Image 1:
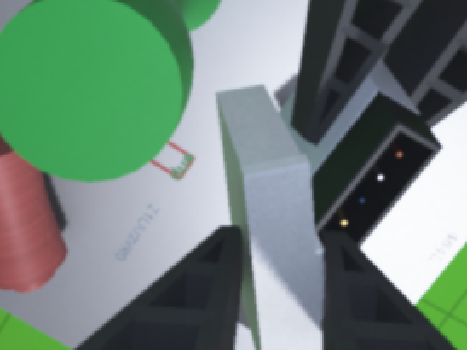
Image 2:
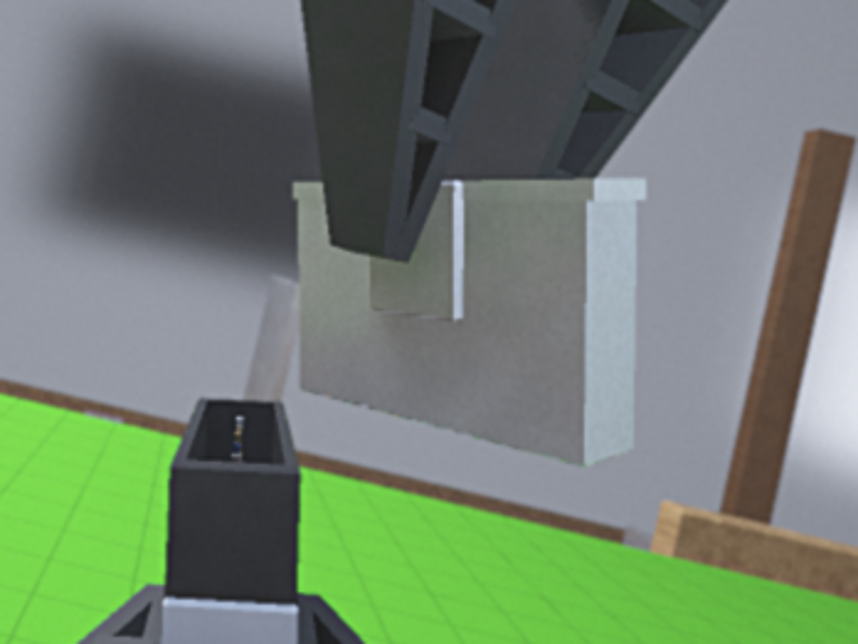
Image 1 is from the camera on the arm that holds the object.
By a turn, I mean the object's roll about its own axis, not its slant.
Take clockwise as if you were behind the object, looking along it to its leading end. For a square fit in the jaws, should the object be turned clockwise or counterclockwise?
clockwise
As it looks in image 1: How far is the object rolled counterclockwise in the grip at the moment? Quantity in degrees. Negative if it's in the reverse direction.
6
